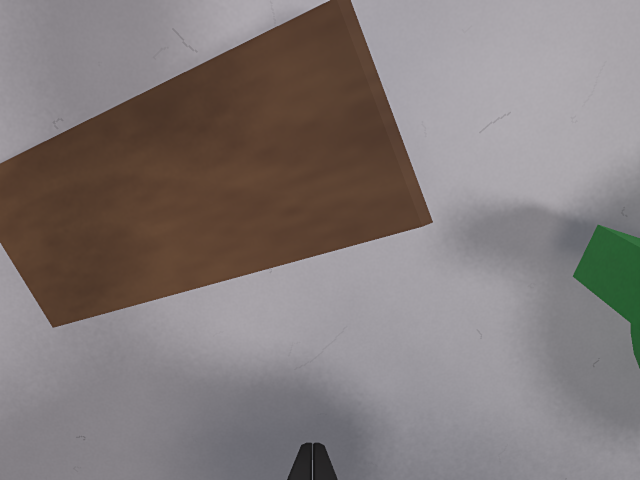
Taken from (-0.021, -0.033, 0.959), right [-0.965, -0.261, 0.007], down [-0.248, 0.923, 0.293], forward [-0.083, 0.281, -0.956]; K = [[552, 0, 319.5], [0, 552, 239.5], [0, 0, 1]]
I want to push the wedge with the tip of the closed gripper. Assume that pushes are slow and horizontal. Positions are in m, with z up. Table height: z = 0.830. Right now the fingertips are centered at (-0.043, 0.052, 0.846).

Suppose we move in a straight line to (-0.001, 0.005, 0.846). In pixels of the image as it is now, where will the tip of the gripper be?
(178, 224)

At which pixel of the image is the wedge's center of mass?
(230, 168)

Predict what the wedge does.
It slides, and turns clockwise by about 20° (seen from above).
